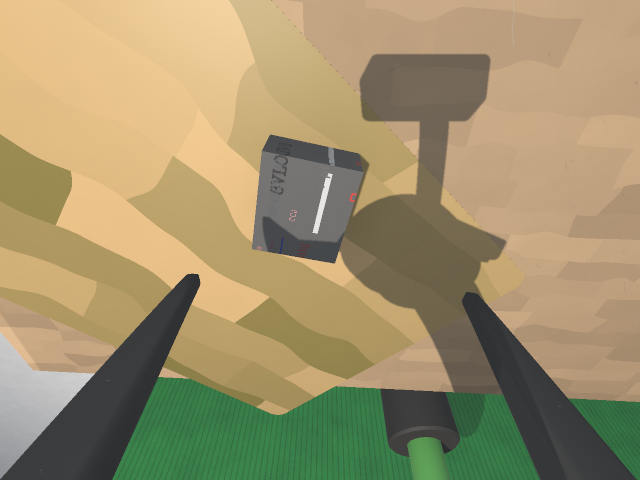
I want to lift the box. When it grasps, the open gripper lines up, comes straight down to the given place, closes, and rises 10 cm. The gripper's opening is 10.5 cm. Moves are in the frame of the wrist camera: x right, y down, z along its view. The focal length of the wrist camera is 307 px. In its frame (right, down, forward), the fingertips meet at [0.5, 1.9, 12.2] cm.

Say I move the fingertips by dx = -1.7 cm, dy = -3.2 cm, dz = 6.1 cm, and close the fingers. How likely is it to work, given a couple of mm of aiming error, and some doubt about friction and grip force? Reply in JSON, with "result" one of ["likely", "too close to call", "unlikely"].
{"result": "unlikely"}
